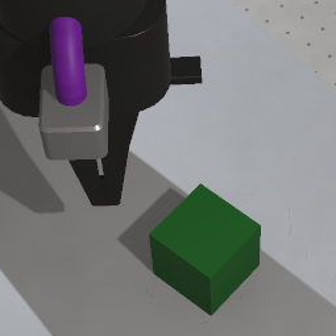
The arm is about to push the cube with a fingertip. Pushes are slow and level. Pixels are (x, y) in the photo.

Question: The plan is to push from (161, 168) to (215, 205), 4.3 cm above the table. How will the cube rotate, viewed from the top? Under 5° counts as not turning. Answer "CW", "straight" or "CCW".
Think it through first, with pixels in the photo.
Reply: In the photo, it goes mostly right.
The center of mass is at (205, 250). Projected to the push's height, it's at (205, 235).
The push's line passes above the center of mass.
Pushing right, above the center of mass, turns it clockwise.
Answer: CW
